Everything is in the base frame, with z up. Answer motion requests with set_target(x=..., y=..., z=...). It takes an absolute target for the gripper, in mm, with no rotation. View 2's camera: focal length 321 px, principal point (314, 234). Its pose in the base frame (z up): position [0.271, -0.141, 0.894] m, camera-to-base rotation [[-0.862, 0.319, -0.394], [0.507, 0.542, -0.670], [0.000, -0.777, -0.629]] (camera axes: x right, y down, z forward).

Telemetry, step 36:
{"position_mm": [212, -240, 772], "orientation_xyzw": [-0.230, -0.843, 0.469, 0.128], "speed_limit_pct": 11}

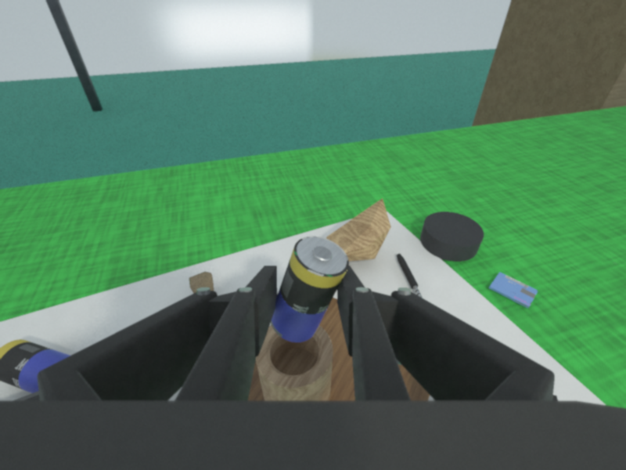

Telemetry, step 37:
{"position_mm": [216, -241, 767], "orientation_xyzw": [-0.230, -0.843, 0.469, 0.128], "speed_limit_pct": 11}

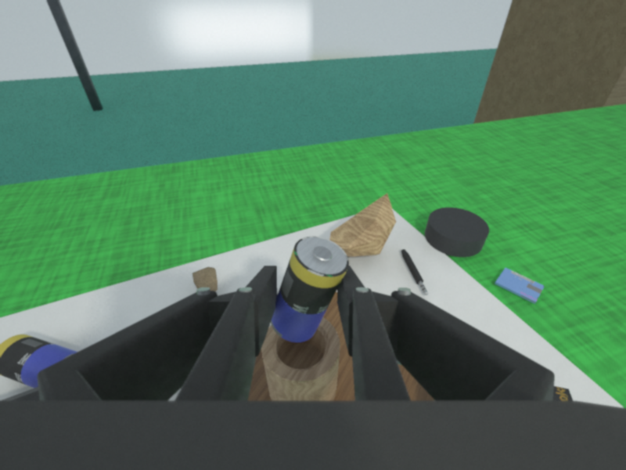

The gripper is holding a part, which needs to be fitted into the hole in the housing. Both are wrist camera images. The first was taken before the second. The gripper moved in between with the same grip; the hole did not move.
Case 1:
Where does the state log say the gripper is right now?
[216, -241, 767]
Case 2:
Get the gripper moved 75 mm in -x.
set_target(x=141, y=-241, z=767)
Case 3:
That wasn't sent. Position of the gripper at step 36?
[212, -240, 772]
